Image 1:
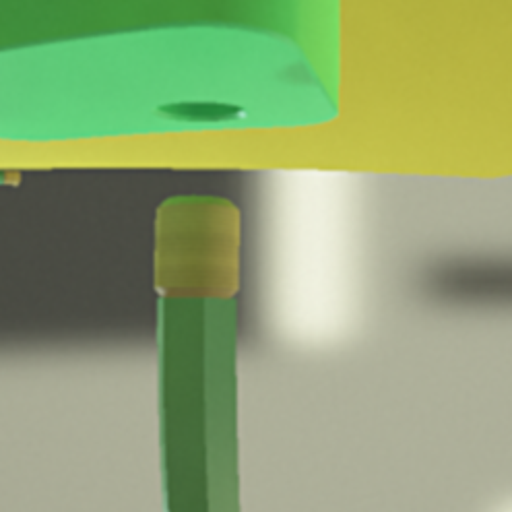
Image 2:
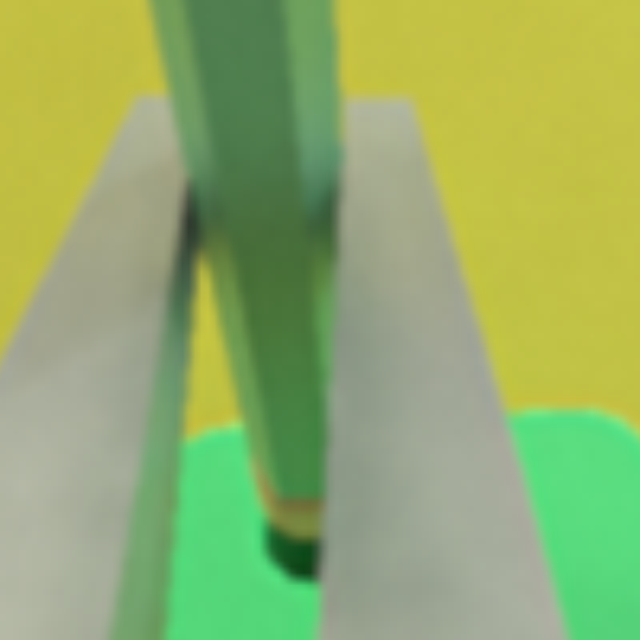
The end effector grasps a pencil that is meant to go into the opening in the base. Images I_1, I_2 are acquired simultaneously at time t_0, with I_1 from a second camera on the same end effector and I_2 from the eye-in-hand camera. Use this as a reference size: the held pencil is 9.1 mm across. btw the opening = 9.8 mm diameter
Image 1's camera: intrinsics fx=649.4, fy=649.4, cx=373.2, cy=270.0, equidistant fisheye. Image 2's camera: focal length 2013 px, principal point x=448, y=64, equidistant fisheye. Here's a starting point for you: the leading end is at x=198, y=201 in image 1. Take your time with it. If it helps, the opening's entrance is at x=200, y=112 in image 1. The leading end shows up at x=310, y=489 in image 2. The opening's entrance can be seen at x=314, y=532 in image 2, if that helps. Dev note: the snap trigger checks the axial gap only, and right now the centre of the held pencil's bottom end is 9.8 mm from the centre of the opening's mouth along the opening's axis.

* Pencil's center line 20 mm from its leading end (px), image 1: x=196, y=388
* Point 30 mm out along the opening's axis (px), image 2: x=301, y=385
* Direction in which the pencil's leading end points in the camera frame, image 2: [-0.02, 0.48, 0.88]
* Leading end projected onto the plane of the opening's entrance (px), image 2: x=314, y=532
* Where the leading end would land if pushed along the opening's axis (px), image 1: x=200, y=112
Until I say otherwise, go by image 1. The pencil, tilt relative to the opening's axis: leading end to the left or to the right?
Right
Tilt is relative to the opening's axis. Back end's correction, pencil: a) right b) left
a
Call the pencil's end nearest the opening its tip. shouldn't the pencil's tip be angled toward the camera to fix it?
yes
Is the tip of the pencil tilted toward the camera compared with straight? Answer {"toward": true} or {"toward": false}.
{"toward": false}
